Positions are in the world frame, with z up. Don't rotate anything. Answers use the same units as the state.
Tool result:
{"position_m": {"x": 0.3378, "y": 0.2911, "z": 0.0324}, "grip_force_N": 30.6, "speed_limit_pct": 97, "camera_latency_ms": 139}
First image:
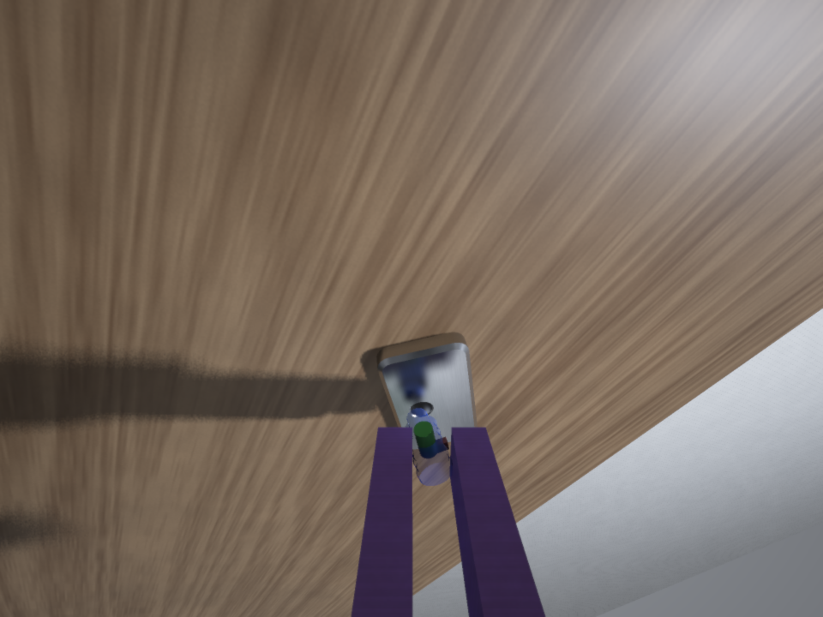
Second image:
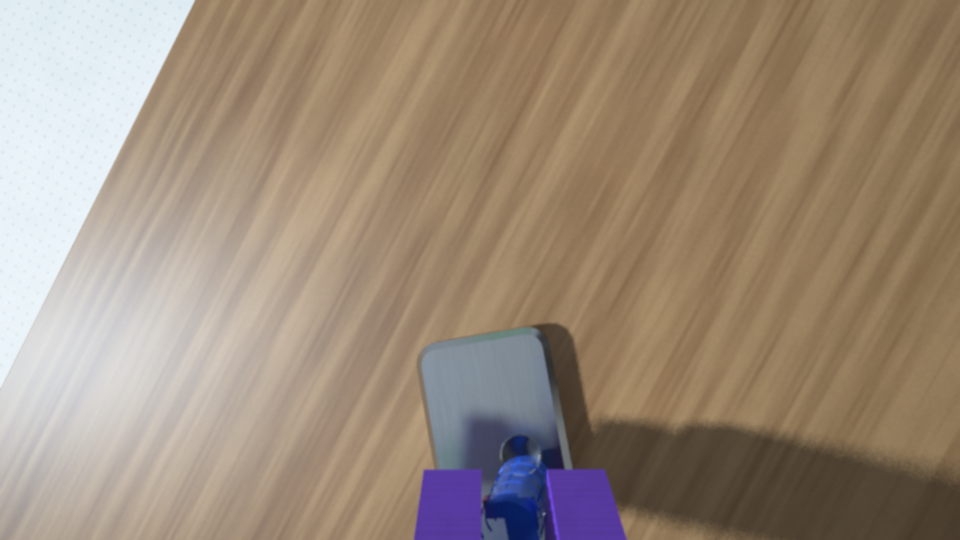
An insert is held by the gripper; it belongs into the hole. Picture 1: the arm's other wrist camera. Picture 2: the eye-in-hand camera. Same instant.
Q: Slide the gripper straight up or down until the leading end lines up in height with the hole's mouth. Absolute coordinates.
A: {"x": 0.3378, "y": 0.2911, "z": 0.0274}
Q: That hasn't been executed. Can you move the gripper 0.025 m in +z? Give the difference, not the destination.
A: {"x": 0.0000, "y": 0.0000, "z": 0.0250}
